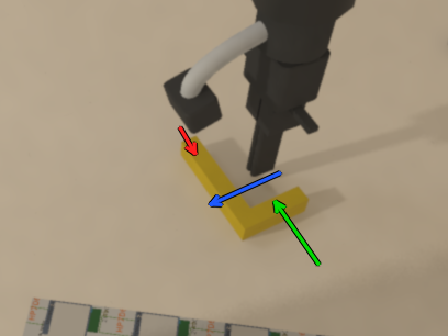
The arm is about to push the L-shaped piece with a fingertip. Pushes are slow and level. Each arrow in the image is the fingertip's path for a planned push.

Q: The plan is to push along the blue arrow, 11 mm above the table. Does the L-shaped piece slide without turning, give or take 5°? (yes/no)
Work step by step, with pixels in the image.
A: The push goes from (279, 173) to (211, 204).
In the image, it goes mostly left.
The center of mass is at (236, 193).
The push's line passes through the center of mass.
Pushing left, through the center of mass, slides it with almost no turn.
Answer: yes
